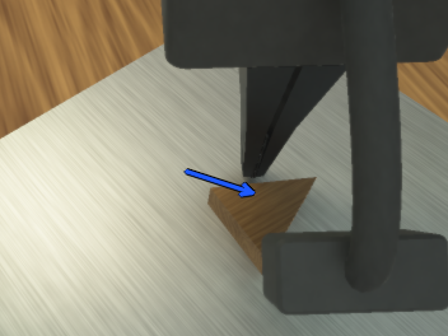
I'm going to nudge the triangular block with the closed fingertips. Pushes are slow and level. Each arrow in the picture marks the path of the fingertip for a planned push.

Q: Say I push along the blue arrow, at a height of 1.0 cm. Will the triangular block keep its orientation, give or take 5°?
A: Yes.
